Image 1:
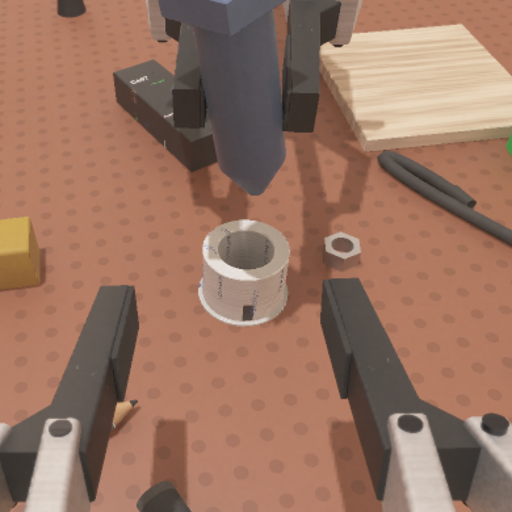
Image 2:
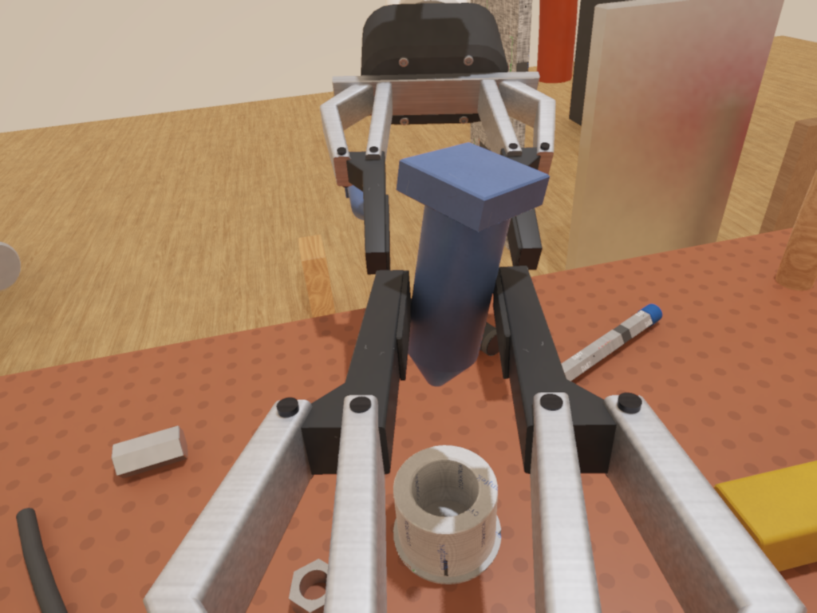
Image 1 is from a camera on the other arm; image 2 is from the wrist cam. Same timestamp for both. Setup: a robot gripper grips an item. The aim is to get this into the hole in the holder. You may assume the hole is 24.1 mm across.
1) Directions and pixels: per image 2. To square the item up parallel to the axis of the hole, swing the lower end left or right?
right

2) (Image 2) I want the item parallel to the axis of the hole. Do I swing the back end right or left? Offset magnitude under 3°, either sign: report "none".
left

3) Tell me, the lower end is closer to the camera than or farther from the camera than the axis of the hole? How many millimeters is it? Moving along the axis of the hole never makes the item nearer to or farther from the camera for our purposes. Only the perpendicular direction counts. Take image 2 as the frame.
farther, 11.7 mm

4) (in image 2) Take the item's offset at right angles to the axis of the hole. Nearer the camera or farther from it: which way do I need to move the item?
Nearer the camera.

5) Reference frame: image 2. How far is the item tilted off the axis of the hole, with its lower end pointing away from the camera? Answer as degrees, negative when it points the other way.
0

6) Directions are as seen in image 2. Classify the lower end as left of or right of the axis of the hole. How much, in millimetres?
left, 1.5 mm
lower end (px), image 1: (256, 190)
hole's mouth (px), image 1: (246, 248)
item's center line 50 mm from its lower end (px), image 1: (237, 56)
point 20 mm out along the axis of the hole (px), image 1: (248, 211)
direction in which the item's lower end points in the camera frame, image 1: [0.20, 0.63, 0.75]
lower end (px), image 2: (435, 380)
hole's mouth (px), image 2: (445, 485)
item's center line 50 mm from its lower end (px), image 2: (460, 248)
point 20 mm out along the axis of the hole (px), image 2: (443, 447)
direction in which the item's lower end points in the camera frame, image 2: [-0.11, 0.82, 0.56]
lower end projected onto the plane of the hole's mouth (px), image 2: (439, 459)
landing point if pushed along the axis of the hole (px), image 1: (249, 267)

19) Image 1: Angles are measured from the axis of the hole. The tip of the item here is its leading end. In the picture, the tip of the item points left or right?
right

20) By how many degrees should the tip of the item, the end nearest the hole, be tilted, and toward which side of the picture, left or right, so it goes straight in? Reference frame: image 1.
10° to the left
